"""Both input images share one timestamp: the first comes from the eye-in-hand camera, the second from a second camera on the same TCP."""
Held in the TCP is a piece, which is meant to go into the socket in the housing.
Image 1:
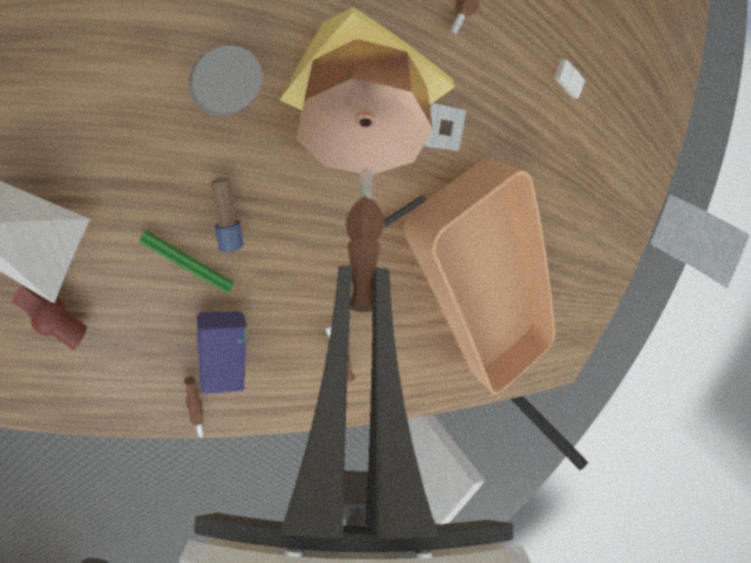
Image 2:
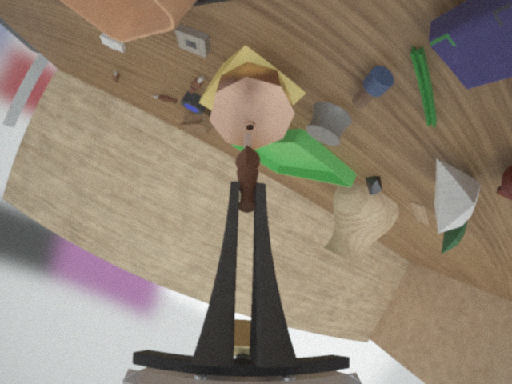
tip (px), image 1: (366,172)
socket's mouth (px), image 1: (365,122)
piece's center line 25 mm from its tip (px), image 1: (365,216)
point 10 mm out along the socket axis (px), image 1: (364,137)
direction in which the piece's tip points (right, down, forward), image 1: [0.03, -0.93, 0.36]
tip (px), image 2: (248,135)
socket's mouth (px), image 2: (250,127)
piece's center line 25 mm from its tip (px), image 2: (247,157)
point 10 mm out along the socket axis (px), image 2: (250,134)
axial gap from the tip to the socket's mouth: 24 mm
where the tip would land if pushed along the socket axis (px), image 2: (248,118)
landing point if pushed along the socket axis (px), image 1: (367,135)
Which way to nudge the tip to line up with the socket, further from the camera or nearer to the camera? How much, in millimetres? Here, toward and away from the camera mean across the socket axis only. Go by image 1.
9 mm nearer
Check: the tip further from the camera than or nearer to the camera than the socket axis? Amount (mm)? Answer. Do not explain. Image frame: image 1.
9 mm further
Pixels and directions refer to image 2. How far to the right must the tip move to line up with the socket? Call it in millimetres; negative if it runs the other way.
1
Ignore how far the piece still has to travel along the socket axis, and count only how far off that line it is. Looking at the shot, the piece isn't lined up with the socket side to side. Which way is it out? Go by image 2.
Left
